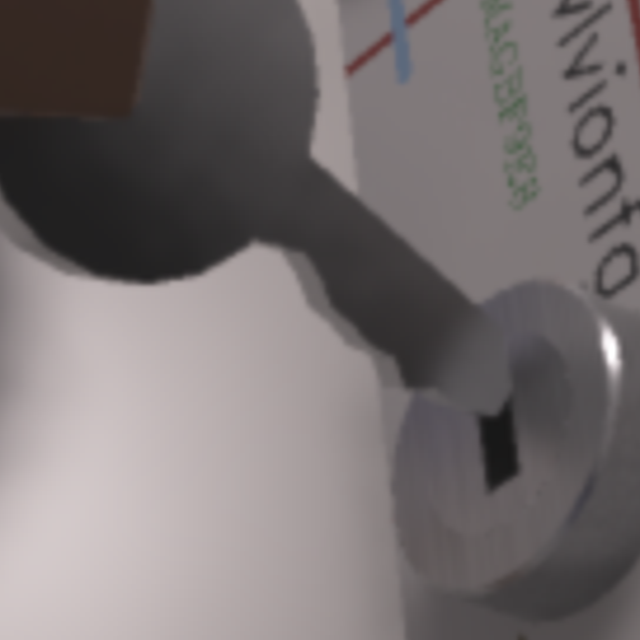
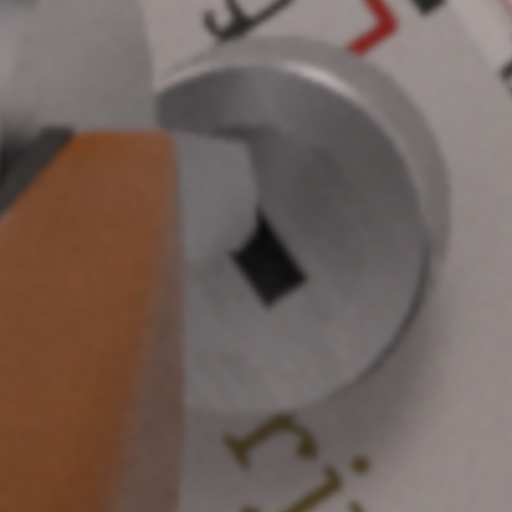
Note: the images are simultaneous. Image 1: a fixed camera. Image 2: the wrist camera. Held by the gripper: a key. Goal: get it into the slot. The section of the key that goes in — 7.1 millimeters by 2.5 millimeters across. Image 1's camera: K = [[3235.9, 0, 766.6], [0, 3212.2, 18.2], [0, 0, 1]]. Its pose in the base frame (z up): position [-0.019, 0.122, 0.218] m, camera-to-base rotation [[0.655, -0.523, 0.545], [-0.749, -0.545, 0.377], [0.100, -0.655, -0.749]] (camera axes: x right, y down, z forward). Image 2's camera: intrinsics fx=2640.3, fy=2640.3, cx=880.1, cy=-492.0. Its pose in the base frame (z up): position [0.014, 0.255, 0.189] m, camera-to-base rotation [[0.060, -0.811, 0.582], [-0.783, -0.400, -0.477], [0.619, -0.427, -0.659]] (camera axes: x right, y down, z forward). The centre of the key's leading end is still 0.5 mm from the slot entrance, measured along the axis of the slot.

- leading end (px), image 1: (492, 401)
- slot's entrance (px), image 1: (497, 432)
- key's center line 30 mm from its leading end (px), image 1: (156, 106)
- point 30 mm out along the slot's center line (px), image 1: (100, 274)
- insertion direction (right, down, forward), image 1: [0.69, 0.38, 0.62]
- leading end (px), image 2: (234, 210)
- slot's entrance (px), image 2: (250, 239)
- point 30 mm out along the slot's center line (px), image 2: (81, 430)
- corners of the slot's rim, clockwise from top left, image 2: (190, 198), (233, 169), (309, 280), (266, 309)
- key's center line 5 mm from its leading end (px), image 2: (209, 208)
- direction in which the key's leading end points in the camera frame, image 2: [0.04, 0.28, 0.96]
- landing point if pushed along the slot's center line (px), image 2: (236, 207)
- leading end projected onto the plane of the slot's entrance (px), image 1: (498, 403)
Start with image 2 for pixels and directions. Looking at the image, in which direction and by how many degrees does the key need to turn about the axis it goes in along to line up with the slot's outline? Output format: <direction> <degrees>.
counterclockwise 35
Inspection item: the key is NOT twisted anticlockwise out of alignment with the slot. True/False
True
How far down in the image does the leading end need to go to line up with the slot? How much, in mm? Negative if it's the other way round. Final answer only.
1.8
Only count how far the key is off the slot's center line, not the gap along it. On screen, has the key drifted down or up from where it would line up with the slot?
Up
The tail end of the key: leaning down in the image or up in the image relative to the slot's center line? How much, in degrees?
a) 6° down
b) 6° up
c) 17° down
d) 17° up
d
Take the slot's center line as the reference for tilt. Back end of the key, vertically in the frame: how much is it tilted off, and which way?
17°, up
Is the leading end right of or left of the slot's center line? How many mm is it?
left, 0.8 mm
